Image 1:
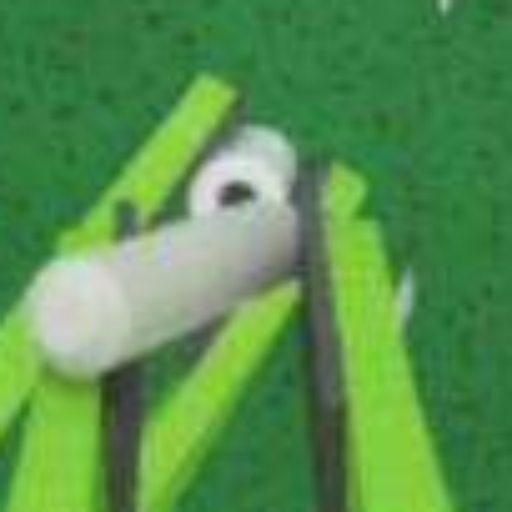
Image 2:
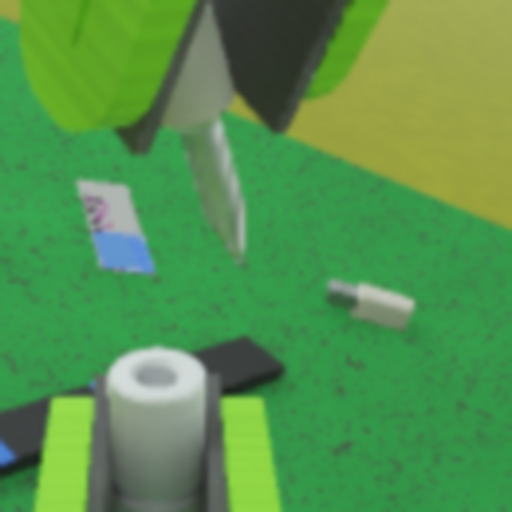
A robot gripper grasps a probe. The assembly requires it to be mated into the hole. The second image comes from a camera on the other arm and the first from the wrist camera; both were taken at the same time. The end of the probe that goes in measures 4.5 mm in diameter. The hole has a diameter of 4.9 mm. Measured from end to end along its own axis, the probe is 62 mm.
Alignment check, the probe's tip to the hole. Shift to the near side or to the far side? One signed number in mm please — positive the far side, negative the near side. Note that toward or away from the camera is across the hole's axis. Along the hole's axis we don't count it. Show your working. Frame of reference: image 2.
Image 2: leading end at [239, 262], hole at [157, 373]
Image 1: leading end at [335, 217], hole at [237, 203]
Let g be the gap along the axis, d the offset away from image 2's camera, and s the offset to the right in image 2
s ≈ 8.9 mm
In image 2 it looks 12.3 mm out along the axis: 0.84 g + 0.55 d - 0.02 s = 12.3
In image 1 it looks -3.5 mm out along the axis: 0.22 g - 0.96 d + 0.16 s = -3.5
Solving: g = 10.0 mm, d = 7.4 mm
Answer: -7.4
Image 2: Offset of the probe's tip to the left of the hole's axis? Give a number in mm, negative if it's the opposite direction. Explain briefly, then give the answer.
Leading end at [239, 262], hole at [157, 373]
Gap along the axis ≈ 10.0 mm
Pushed straight in, it lands at [236, 339]
Its miss has a component of 79.0 px right
Scale that way ≈ 8.83 px/mm
Offset = 79.0 / 8.83 = 8.9 mm
Answer: -8.9
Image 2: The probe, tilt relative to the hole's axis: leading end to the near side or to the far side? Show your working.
If it were straight, the probe would be seen about 62° from end-on
It's seen about 56° from end-on
Its rear end leans 62 - 56 = 6° to the near side, so its leading end points to the far side
Answer: far side
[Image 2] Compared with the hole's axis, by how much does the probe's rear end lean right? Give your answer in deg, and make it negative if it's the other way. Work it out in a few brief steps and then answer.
Leading end at [239, 262]
20 mm back along its center line: [193, 106]
If it were straight, that would be at [245, 91]
The difference has a component of 51.9 px left
At about 9.73 px/mm, that's 51.9 / 9.73 = 5.3 mm
Its rear end leans asin(5.3 / 20) = 15° that way, so its leading end points right
Answer: -15
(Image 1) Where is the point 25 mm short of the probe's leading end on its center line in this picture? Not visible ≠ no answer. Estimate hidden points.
[249, 250]
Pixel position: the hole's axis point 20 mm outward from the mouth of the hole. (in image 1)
[217, 242]
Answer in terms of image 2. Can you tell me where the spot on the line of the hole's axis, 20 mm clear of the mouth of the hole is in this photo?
[156, 210]
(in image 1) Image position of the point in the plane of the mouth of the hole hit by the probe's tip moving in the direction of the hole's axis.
[339, 198]
